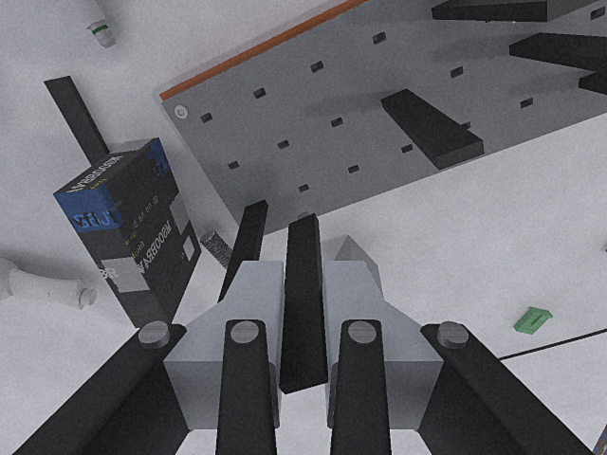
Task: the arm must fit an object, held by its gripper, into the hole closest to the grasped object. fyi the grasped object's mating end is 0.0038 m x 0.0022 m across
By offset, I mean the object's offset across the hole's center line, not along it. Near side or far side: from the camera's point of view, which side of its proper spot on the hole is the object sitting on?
Near side

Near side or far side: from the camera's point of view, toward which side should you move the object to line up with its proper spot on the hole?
Far side

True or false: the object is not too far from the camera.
True

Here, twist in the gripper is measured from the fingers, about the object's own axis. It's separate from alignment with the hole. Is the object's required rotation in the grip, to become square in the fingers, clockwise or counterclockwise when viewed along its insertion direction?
Clockwise

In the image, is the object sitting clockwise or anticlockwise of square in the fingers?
anticlockwise

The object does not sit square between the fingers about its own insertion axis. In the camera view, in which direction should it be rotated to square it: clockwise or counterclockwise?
Clockwise
